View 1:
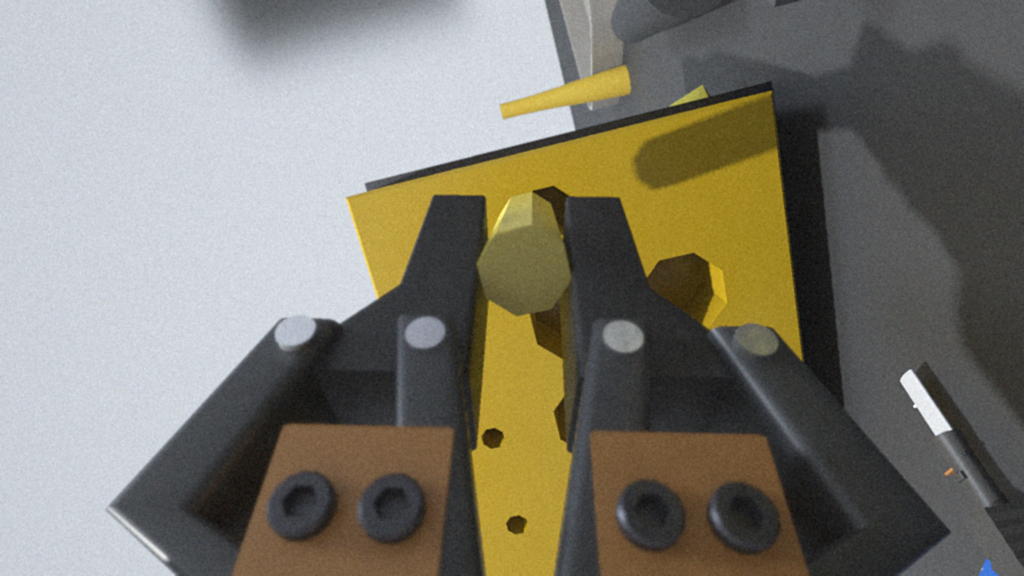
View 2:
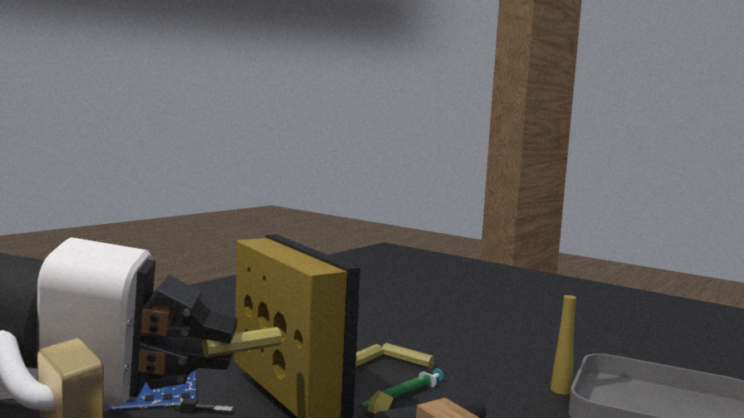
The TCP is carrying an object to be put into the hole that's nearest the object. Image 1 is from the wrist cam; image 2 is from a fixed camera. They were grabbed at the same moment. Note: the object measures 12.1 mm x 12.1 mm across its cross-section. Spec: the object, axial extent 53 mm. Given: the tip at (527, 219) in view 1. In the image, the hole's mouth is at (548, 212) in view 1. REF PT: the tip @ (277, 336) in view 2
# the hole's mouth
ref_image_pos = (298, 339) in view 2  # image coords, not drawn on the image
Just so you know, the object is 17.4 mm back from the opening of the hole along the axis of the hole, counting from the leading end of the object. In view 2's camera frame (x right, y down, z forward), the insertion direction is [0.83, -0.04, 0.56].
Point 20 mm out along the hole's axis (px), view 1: (551, 223)
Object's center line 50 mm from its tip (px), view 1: (524, 266)
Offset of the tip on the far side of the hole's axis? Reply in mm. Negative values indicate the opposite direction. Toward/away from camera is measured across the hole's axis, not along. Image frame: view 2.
-3
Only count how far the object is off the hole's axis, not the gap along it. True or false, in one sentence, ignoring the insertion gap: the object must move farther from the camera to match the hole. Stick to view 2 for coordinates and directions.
True, it must move farther from the camera.
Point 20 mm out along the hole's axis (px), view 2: (273, 343)
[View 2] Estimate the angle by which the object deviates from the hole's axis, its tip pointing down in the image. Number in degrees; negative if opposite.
0
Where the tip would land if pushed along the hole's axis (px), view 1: (527, 211)
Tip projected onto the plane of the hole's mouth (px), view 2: (299, 332)
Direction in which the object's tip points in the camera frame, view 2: [0.83, -0.03, 0.56]
